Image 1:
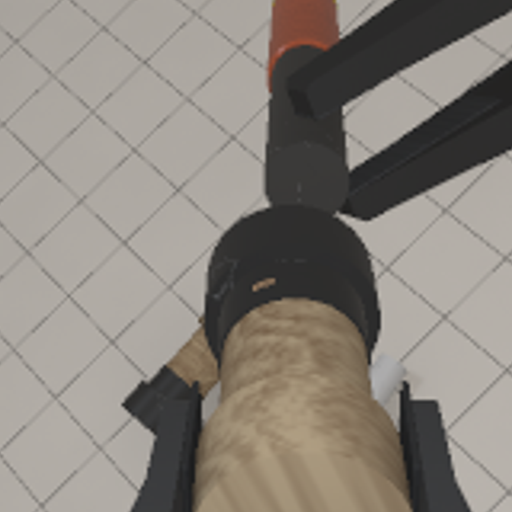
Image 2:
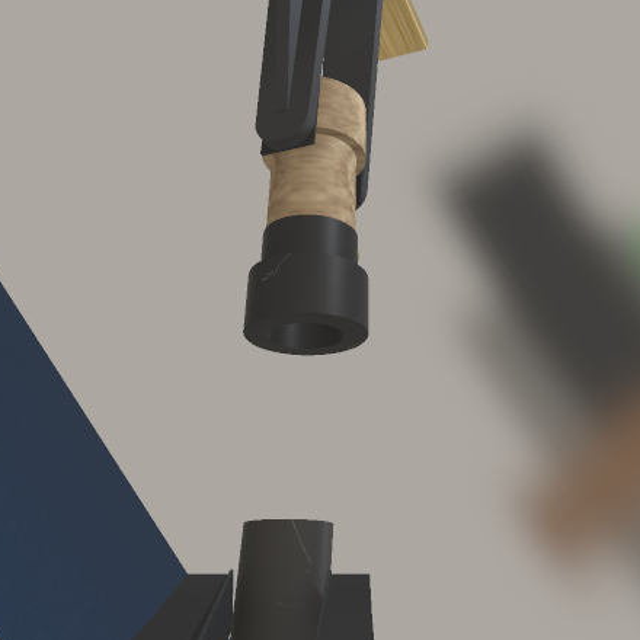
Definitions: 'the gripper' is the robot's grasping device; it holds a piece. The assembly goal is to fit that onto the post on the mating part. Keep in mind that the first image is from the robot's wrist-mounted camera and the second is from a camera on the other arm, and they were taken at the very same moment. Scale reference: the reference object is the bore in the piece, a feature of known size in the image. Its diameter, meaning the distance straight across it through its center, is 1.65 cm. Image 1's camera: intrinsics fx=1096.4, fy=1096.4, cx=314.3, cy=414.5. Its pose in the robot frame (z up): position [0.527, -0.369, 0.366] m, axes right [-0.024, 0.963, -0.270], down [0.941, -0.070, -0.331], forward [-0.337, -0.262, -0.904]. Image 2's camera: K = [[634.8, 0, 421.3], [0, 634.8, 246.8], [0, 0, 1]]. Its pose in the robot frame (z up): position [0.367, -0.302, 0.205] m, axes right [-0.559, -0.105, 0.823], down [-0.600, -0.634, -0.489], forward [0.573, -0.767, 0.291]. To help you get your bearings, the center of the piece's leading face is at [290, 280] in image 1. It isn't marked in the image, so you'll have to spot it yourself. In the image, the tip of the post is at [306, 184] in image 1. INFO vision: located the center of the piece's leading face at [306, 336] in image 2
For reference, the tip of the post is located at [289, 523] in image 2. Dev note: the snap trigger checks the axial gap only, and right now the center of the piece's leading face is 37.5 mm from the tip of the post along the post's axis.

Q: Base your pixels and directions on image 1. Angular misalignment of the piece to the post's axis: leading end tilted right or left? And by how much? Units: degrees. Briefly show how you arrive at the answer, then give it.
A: Leading end at [290, 280]
50 mm back along its center line: [300, 475]
If it were straight, that would be at [287, 467]
The difference has a component of 12.8 px right
At about 8.14 px/mm, that's 12.8 / 8.14 = 1.6 mm
Its tail end leans asin(1.6 / 50) = 2° that way, so its leading end points left
So: 2 degrees left
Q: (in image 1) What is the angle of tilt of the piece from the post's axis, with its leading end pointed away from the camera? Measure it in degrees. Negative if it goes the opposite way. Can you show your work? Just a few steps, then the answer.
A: If it were straight, the piece would be seen about 27° from end-on
It's seen about 29° from end-on
Its tail end leans 29 - 27 = 2° away from the camera, so its leading end points towards the camera
So: -2
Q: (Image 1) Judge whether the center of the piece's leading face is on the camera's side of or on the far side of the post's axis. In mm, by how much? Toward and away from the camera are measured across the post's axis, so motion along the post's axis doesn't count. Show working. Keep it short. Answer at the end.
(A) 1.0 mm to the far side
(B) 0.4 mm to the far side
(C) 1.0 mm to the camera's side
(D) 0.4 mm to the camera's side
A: Image 1: leading end at [290, 280], post at [306, 184]
Image 2: leading end at [306, 336], post at [289, 523]
Let g be the gap along the axis, d the offset away from image 1's camera, and s the offset to the right in image 1
s ≈ -2.8 mm
In image 1 it looks 15.1 mm out along the axis: 0.38 g + 0.93 d + 0.02 s = 15.1
In image 2 it looks 37.1 mm out along the axis: 1.0 g - 0.04 d + 0.08 s = 37.1
Solving: g = 37.4 mm, d = 1.0 mm
So: A
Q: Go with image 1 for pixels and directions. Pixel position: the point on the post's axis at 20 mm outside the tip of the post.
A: [307, 228]
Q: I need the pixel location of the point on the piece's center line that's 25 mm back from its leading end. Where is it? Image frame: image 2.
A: [311, 235]
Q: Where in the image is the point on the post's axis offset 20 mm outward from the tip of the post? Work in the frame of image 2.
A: [298, 414]
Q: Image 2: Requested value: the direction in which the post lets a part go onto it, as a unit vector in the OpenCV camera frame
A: [0.01, 0.88, -0.48]
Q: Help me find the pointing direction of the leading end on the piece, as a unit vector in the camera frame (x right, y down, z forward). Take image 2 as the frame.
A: [0.04, 0.89, -0.46]
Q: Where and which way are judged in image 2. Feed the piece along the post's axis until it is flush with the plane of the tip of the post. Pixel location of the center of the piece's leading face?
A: [290, 525]
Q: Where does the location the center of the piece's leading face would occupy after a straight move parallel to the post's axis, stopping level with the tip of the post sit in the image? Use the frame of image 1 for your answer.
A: [291, 189]
